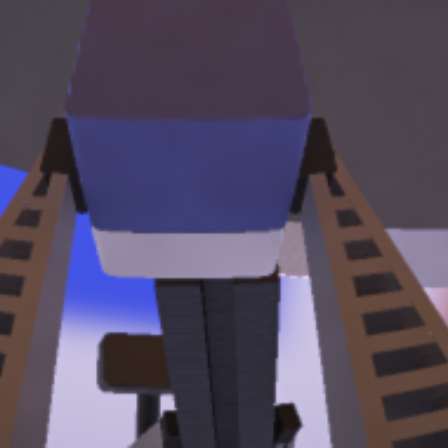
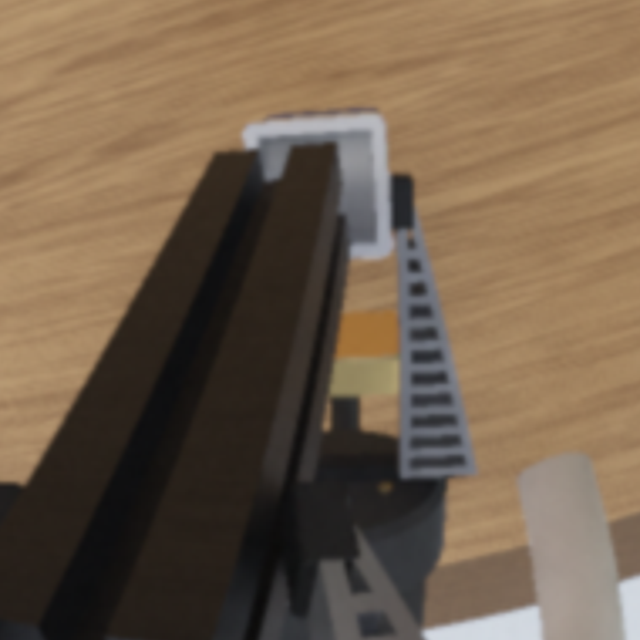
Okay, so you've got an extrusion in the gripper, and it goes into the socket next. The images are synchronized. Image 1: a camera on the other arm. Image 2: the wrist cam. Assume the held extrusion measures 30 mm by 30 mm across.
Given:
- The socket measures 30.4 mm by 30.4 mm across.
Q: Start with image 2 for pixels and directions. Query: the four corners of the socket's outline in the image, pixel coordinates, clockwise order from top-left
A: (256, 137), (371, 128), (377, 243), (265, 249)
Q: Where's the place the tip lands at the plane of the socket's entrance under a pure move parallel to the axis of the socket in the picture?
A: (290, 193)
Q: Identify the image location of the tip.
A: (284, 203)
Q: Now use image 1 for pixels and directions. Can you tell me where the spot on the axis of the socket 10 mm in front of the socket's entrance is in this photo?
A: (188, 230)
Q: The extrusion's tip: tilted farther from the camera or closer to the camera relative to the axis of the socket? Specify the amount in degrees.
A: 17° farther
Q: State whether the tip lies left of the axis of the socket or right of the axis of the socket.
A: Right
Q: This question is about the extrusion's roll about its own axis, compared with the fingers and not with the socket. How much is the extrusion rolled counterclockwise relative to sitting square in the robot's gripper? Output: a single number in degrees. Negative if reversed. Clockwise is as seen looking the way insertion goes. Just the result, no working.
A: 12
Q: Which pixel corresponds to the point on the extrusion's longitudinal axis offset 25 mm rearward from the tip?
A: (221, 303)
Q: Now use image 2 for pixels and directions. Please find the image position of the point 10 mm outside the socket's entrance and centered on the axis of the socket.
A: (315, 195)
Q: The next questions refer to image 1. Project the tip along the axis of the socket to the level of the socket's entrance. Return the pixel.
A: (220, 210)
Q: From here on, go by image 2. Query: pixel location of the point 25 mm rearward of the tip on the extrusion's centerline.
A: (268, 253)
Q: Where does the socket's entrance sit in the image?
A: (317, 190)
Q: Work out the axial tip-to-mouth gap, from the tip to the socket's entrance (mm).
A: 17.5
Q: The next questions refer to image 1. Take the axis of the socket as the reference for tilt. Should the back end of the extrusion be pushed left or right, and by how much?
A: Left, 5°
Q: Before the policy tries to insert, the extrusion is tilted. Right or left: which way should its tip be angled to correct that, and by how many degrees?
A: Right, 5 degrees
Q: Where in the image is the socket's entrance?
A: (188, 209)
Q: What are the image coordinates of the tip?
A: (217, 244)
